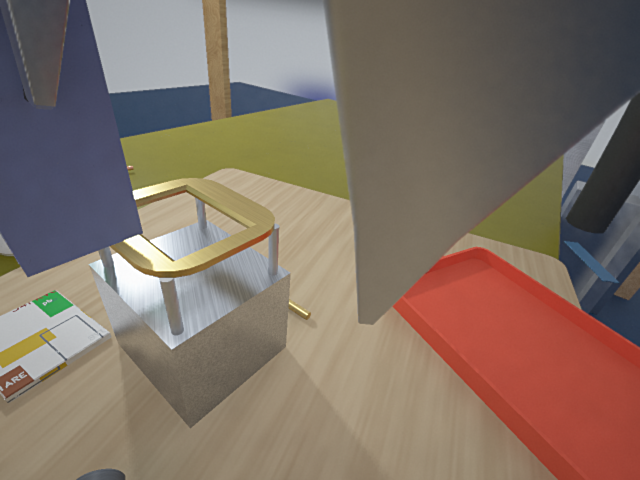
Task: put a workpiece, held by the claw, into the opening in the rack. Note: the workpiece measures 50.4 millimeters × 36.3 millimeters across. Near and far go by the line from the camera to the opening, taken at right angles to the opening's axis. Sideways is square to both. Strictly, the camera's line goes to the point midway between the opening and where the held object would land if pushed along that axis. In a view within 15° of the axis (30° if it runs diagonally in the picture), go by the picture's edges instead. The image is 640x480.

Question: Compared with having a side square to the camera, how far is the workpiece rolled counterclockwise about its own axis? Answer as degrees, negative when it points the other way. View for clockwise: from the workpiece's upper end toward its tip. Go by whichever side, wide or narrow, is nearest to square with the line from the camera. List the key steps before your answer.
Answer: Across its tip, its midline runs from x=2, y=237 to x=113, y=203
Square to the camera, that would run from x=0, y=233 to x=115, y=206
So it's rolled about 8° counterclockwise
So: 8

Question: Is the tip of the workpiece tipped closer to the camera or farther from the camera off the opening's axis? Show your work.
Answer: If it were straight, the workpiece would be seen about 63° from end-on
It's seen about 57° from end-on
Its upper end leans 63 - 57 = 6° closer to the camera, so its tip points farther from the camera
So: Farther

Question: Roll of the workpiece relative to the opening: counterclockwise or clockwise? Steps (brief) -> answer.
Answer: Across its tip, its midline runs from x=2, y=237 to x=113, y=203
Matched to the opening, that would run from x=3, y=238 to x=112, y=203
So it's rolled about 2° clockwise
So: Clockwise
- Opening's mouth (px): x=181, y=216
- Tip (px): x=62, y=219
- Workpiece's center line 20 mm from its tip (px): x=42, y=172
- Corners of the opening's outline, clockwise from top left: x=111, y=208, x=185, y=186, x=250, y=224, x=174, y=257
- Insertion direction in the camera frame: [-0.10, 0.83, 0.56]
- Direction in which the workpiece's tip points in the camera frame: [-0.15, 0.76, 0.63]
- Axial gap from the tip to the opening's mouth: 7.2 mm
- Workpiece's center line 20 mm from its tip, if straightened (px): x=43, y=169
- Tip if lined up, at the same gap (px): x=178, y=202
